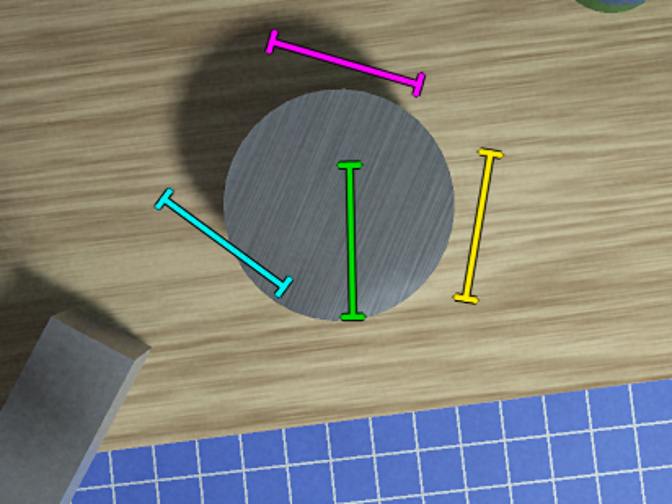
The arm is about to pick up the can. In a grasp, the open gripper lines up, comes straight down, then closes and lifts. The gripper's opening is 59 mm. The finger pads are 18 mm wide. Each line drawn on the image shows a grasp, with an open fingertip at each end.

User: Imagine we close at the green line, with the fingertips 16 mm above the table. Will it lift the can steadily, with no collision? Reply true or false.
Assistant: false
